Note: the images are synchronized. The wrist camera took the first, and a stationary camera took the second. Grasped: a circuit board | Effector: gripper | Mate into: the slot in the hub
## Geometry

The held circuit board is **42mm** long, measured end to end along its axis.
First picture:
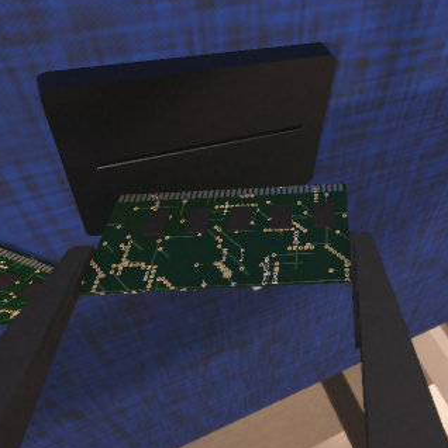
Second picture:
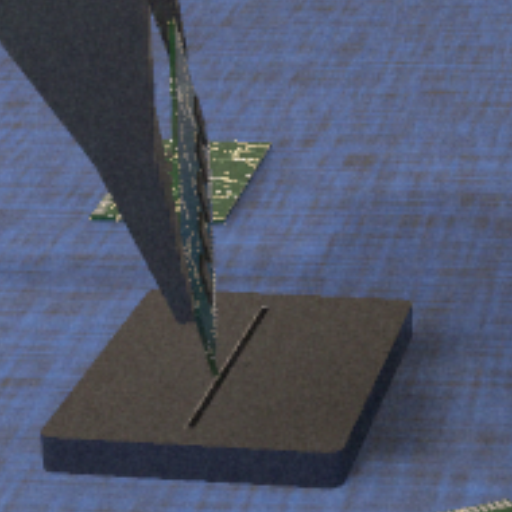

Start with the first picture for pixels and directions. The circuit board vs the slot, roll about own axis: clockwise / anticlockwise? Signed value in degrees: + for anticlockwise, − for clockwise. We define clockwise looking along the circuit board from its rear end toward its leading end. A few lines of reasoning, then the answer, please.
Across its leading end, its midline runs from (125, 195) to (340, 184)
Matched to the slot, that would run from (119, 178) to (339, 201)
So it's rolled about 12° anticlockwise
=> +12
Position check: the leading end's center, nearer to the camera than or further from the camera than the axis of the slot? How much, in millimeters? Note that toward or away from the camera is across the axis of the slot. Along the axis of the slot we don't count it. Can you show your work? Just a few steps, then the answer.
The first picture: leading end at (232, 190), slot at (209, 144)
The second picture: leading end at (211, 255), slot at (229, 363)
Let g be the gap along the axis, d the offset away from the first picture's camera, and s the offset to the right in the first picture
s ≈ 0.4 mm
In the first picture it looks 17.9 mm out along the axis: 0.7 g + 0.71 d = 17.9
In the second picture it looks -3.3 mm across the axis (right is positive): 1.0 d - 0.06 s = -3.3
Solving: g = 28.9 mm, d = -3.3 mm
=> 3.3 mm nearer
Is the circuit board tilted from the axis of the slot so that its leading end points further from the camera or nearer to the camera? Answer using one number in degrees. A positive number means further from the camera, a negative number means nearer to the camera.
+12
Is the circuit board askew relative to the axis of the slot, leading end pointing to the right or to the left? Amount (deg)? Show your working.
Leading end at (232, 190)
30 mm back along its center line: (220, 255)
If it were straight, that would be at (264, 254)
The difference has a component of 39.5 px to the left
At about 3.19 px/mm, that's 39.5 / 3.19 = 12.4 mm
Its rear end leans asin(12.4 / 30) = 24° that way, so its leading end points to the right
=> 24 degrees right
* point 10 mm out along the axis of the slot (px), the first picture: (217, 161)
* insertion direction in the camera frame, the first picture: [-0.46, -0.72, 0.52]
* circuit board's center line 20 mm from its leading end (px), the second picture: (194, 197)
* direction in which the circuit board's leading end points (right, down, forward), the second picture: [0.16, 0.63, 0.76]
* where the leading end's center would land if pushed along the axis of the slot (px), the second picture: (216, 363)
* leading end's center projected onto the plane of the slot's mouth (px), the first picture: (207, 139)
